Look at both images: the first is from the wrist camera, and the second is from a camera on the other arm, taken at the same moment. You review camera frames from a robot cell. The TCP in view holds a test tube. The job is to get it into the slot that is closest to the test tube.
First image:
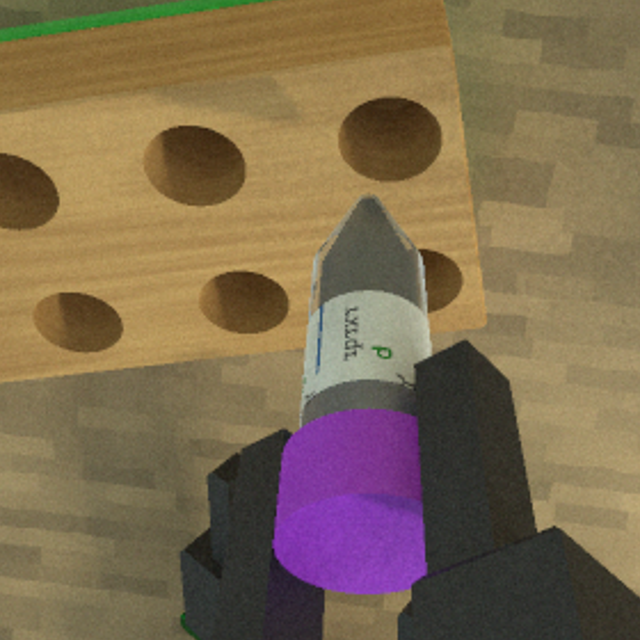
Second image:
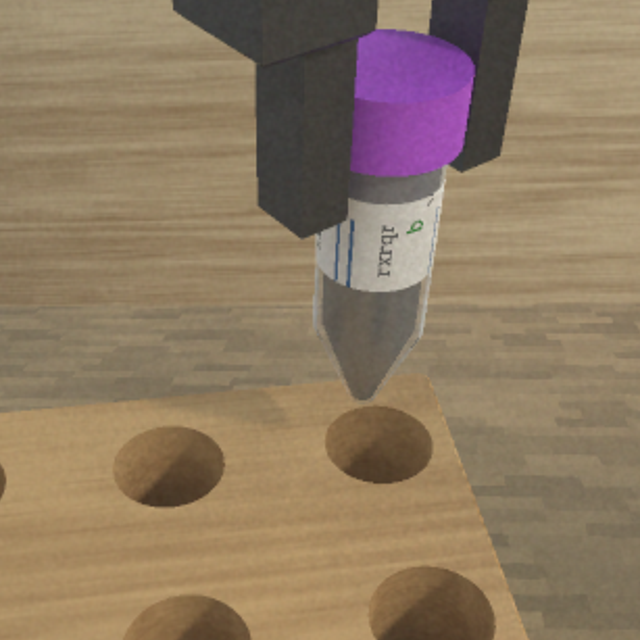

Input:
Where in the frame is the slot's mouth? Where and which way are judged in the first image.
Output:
[390, 140]

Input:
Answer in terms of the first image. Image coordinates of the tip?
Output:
[368, 203]

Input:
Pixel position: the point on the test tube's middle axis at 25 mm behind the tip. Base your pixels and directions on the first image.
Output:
[368, 285]

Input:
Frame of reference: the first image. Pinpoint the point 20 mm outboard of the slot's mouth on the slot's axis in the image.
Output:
[392, 193]

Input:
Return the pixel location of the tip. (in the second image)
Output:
[361, 395]

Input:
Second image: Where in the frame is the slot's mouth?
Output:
[378, 443]

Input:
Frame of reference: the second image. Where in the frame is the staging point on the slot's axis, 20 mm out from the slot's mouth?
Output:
[385, 381]

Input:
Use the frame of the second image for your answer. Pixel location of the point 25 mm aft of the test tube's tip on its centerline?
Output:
[369, 305]

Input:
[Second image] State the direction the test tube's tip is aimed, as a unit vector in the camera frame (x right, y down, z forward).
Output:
[-0.02, 0.69, 0.73]

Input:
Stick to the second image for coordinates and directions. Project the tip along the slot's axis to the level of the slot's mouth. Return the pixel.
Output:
[356, 454]

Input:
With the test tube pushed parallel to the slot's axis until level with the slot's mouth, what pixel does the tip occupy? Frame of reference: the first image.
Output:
[368, 153]

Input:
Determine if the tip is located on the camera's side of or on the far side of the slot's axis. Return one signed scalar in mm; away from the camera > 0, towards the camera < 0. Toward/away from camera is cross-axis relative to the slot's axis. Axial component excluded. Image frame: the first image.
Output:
3.6

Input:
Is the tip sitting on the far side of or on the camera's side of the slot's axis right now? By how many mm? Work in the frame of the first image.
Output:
3.6 mm to the far side
